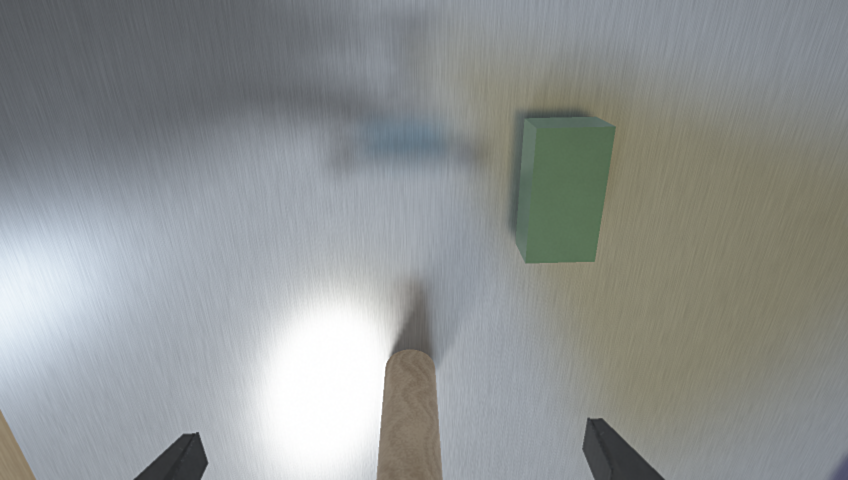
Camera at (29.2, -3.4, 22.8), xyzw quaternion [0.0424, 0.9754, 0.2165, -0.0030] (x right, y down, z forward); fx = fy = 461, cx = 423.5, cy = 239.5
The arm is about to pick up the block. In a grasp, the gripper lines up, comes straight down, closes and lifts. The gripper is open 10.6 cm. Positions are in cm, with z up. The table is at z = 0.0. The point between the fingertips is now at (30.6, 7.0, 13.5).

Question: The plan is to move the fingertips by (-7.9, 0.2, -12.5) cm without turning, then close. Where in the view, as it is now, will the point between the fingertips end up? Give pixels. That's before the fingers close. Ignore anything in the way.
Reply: (554, 236)

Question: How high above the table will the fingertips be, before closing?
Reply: 0.9 cm

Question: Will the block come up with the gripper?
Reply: Yes
